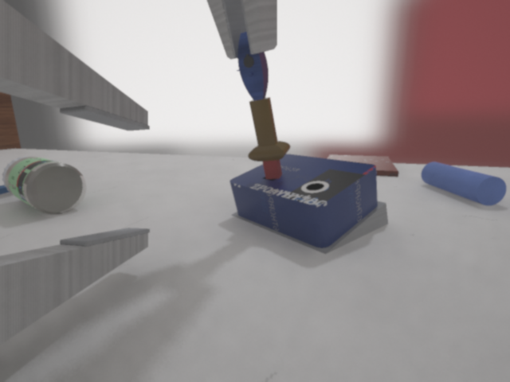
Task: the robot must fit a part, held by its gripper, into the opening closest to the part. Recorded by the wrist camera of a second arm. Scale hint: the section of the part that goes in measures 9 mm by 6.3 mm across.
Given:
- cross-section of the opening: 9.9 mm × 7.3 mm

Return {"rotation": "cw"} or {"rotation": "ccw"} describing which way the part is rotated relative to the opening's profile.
{"rotation": "ccw"}

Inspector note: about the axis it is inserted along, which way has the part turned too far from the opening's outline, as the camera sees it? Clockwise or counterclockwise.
counterclockwise

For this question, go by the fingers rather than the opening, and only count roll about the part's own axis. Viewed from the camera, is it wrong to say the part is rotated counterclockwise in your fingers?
No

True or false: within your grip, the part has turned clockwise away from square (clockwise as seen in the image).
False

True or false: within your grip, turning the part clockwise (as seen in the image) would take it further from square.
False

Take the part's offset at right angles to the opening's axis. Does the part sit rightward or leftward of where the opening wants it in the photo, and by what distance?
Rightward, 1.8 mm

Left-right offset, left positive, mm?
-1.8 mm
